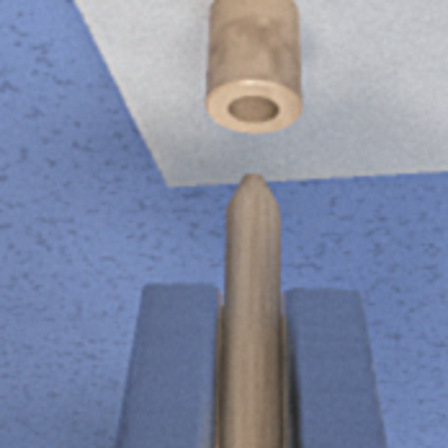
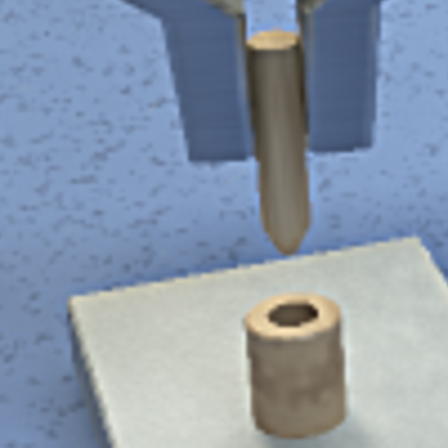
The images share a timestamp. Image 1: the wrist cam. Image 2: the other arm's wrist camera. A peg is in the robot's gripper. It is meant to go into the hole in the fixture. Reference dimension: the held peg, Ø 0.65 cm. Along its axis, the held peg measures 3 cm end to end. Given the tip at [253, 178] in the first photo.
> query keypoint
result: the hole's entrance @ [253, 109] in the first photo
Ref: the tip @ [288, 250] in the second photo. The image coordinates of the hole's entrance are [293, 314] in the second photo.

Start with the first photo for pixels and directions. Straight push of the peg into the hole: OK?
Yes. It's lined up and straight, so slide it straight in.
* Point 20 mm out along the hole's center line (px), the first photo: [252, 266]
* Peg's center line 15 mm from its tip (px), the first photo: [252, 305]
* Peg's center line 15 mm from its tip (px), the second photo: [280, 146]
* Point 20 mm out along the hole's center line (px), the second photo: [283, 177]
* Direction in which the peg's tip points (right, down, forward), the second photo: [0.03, 0.94, 0.33]
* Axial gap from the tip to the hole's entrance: 9.4 mm
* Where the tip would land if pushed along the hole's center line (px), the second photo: [292, 314]
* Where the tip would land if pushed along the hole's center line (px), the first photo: [253, 109]
